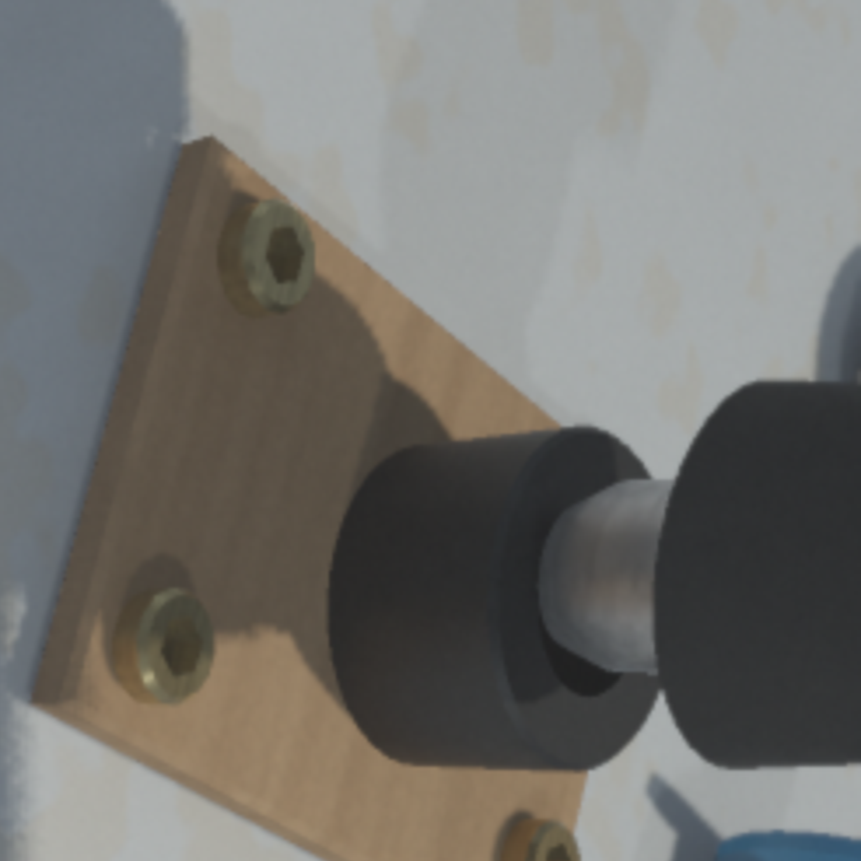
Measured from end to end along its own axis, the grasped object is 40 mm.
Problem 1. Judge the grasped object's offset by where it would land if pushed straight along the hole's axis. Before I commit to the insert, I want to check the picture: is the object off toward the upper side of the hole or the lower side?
It's off toward the upper side in the picture.

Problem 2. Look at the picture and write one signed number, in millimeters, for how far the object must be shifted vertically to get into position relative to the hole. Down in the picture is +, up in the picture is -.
+1.4 mm

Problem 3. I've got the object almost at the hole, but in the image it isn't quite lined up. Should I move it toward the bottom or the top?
bottom

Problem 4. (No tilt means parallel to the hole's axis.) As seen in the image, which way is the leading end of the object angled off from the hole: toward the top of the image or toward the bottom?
top

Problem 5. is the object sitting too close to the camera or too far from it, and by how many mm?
too close to the camera, 2.3 mm

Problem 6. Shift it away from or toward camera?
Away
